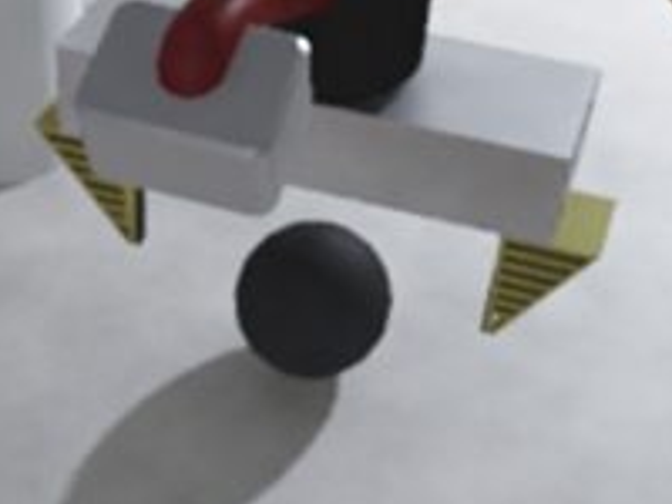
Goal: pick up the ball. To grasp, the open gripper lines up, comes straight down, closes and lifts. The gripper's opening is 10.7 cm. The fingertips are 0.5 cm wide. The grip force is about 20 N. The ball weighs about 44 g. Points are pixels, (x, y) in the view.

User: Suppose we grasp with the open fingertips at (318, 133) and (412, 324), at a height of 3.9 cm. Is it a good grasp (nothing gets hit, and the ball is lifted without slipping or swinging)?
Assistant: No
